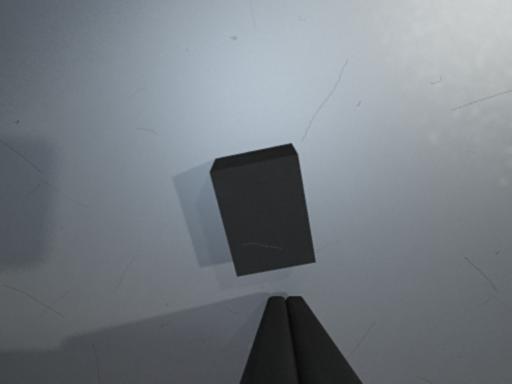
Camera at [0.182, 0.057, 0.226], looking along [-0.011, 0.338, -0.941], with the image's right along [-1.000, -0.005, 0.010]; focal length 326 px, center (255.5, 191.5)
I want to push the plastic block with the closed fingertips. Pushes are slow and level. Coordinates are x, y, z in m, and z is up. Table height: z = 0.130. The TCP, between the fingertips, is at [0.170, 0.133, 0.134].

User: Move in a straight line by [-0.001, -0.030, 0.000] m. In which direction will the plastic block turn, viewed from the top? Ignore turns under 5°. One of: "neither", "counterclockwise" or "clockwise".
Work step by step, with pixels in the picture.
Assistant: The push goes from [285, 309] to [291, 232].
In the picture, it goes mostly up.
The center of mass is at [264, 209].
The push's line passes right of the center of mass.
Pushing up, right of the center of mass, turns it counterclockwise.
Answer: counterclockwise

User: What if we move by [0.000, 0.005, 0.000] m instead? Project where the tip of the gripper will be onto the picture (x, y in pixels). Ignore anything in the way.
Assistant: [284, 321]

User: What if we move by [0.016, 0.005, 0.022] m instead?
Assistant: [234, 375]
